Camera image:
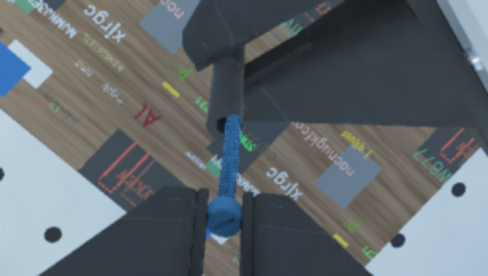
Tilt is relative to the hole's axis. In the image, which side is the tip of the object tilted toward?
Right

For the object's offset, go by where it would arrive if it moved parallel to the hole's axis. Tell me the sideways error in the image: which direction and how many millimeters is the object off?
Right, 1.8 mm

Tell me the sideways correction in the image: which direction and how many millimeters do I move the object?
Left, 1.8 mm

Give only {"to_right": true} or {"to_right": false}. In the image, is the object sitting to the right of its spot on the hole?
{"to_right": true}

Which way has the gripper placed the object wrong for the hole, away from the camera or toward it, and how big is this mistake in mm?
Toward the camera, 1.3 mm.
